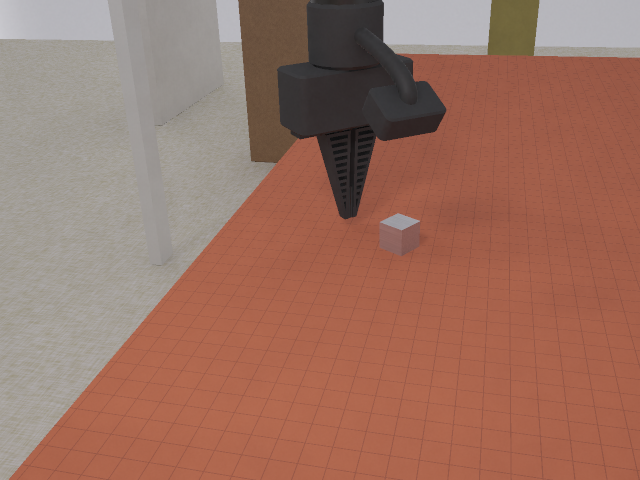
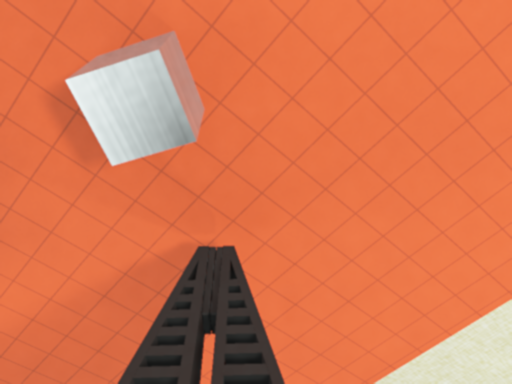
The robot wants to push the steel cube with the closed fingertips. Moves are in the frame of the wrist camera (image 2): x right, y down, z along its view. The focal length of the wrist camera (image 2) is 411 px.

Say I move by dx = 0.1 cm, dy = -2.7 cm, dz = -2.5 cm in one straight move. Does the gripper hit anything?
No.
